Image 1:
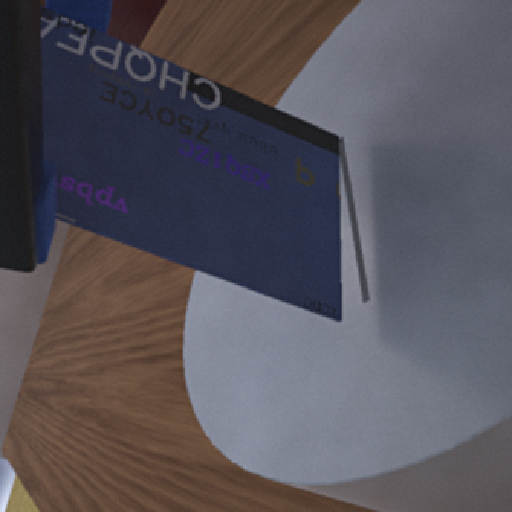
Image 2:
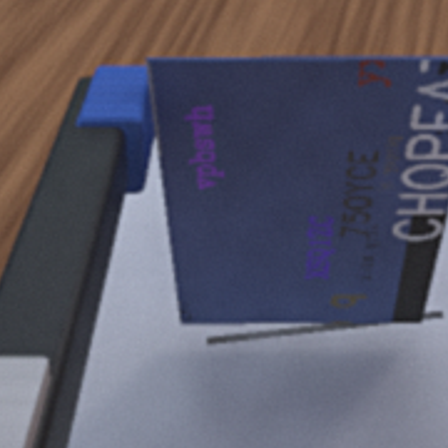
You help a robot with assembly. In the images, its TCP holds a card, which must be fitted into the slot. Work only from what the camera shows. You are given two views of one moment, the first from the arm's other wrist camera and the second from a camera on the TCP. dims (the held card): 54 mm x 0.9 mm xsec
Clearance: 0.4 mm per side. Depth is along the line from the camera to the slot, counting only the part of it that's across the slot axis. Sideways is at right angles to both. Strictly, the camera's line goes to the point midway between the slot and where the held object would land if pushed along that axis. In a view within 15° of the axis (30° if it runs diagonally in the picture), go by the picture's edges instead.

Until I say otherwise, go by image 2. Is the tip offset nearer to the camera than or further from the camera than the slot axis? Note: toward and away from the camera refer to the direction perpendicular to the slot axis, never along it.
Nearer
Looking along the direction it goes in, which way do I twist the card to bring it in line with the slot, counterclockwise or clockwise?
Twist it 6° counterclockwise.
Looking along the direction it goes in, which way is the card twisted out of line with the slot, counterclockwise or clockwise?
It's twisted 6° clockwise out of line.
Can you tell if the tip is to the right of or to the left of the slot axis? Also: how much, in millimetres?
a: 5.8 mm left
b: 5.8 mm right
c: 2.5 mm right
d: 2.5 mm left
a
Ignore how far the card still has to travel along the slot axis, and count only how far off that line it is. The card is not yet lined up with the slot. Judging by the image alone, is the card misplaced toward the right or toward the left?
Toward the left
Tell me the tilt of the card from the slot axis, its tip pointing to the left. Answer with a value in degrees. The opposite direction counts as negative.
0
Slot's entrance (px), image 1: x=352, y=211
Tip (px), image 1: x=339, y=221
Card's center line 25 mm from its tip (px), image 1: x=246, y=184
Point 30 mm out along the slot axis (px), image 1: x=243, y=166
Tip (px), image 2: x=301, y=322
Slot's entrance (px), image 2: x=326, y=327
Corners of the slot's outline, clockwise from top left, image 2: x=209, y=337, x=439, y=310, x=441, y=318, x=209, y=344
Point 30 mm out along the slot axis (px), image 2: x=332, y=256
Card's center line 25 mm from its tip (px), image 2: x=304, y=262
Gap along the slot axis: 4.6 mm
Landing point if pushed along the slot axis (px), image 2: x=300, y=332
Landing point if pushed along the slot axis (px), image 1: x=356, y=228
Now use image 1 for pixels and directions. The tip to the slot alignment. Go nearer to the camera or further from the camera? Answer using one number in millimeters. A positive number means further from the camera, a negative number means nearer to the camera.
5.2
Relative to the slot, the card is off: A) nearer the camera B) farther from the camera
A
